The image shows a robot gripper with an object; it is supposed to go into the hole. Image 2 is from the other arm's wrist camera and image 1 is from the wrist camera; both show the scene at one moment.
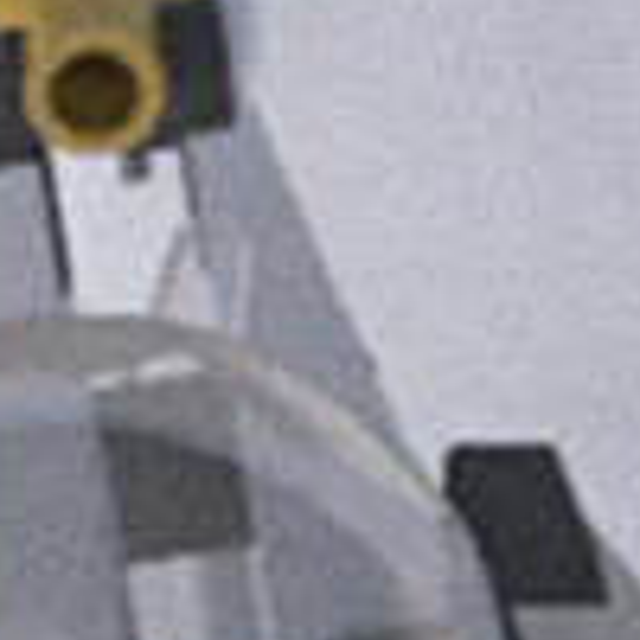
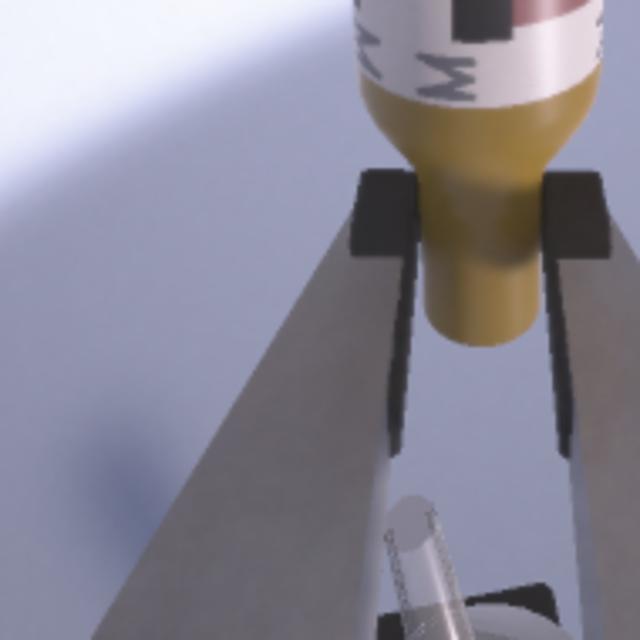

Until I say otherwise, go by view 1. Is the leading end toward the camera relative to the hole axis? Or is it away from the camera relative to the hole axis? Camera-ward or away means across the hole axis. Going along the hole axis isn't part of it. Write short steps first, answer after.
View 1: leading end at (208, 251), hole at (94, 93)
View 2: leading end at (409, 522), hole at (481, 299)
Let g be the gap along the axis, d the offset away from view 1's camera, and s the offset to the right in view 1
s ≈ 10.5 mm
In view 1 it looks 14.3 mm out along the axis: 0.38 g + 0.92 d - 0.07 s = 14.3
In view 2 it looks 26.2 mm out along the axis: 0.74 g + 0.67 d + 0.07 s = 26.2
Solving: g = 31.3 mm, d = 3.4 mm
=> Away

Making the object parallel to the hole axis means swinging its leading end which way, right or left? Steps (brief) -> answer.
Leading end at (208, 251)
30 mm back along its center line: (166, 443)
If it were straight, that would be at (235, 447)
The difference has a component of 67.8 px left
At about 13.46 px/mm, that's 67.8 / 13.46 = 5.0 mm
Its tail end leans asin(5.0 / 30) = 10° that way, so its leading end points right
=> Left
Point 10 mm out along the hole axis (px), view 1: (93, 131)
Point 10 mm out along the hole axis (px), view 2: (482, 362)
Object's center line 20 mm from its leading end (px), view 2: (437, 628)
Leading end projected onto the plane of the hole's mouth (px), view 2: (401, 326)
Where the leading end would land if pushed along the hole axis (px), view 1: (190, 114)

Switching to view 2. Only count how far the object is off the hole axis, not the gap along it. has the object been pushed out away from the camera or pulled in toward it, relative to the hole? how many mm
pulled in toward the camera, 3.6 mm
